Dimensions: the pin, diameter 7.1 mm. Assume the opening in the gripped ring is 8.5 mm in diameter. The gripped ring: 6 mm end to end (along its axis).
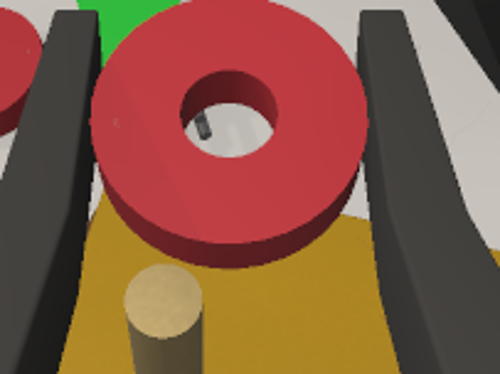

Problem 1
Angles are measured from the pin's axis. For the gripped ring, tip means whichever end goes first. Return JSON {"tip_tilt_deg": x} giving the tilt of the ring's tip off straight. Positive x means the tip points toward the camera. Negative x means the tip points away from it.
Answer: {"tip_tilt_deg": -3}
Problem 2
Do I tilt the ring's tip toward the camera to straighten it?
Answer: Yes.
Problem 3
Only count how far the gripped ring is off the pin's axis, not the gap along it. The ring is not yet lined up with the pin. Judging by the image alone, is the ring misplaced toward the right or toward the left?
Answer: Toward the right
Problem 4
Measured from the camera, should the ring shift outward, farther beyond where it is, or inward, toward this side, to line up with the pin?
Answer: Inward
